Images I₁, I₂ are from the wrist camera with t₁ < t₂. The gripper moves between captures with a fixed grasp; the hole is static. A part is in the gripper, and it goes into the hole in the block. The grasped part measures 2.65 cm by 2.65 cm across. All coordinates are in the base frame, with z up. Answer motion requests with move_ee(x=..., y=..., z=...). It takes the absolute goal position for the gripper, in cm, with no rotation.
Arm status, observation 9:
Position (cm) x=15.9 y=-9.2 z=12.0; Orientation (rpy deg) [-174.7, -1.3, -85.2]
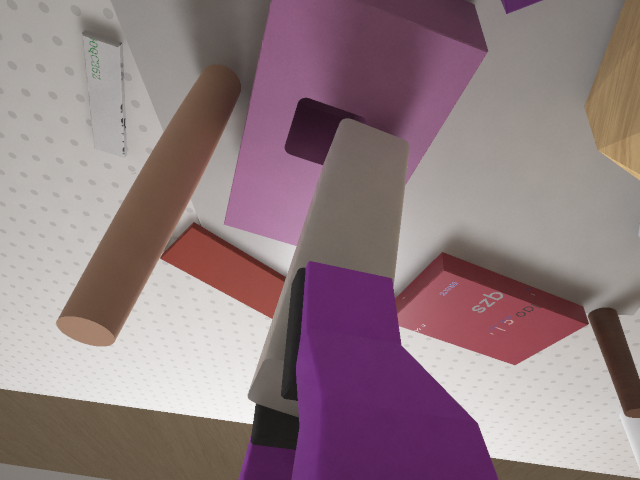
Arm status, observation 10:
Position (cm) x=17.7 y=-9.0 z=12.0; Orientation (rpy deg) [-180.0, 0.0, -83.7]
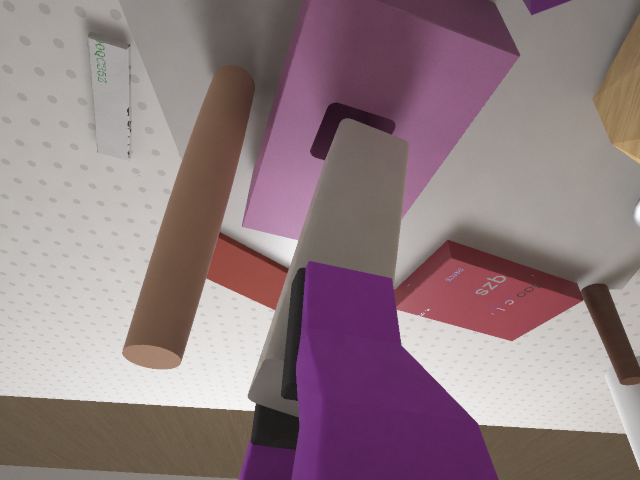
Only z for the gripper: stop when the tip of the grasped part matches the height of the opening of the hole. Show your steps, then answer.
Now at x=17.7 y=-9.0 z=12.0
Move by x=0.0 y=0.0 z=-0.9
x: 17.7 + 0.0 = 17.7
y: -9.0 + 0.0 = -9.0
z: 12.0 - 0.9 = 11.1
=> move_ee(x=17.7, y=-9.0, z=11.1)
